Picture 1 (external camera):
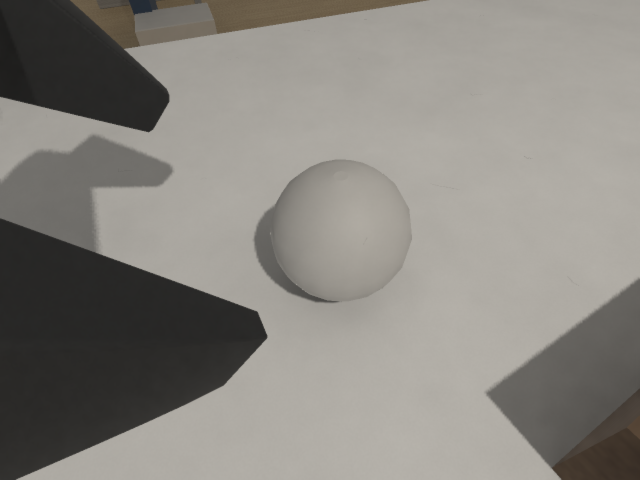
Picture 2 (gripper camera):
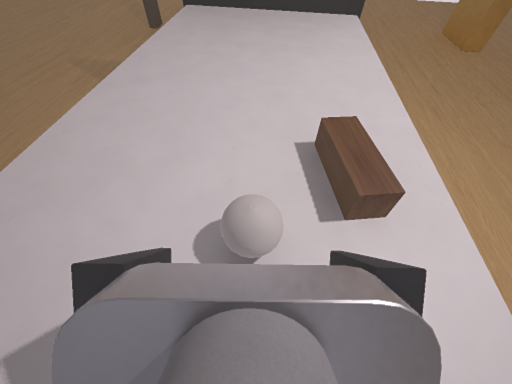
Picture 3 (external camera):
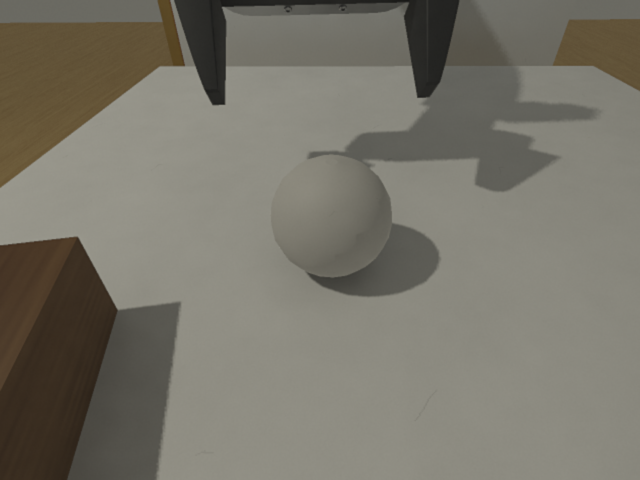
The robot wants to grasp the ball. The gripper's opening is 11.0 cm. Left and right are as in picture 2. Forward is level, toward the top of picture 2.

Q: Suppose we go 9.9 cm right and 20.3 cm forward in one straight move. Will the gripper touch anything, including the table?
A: No.
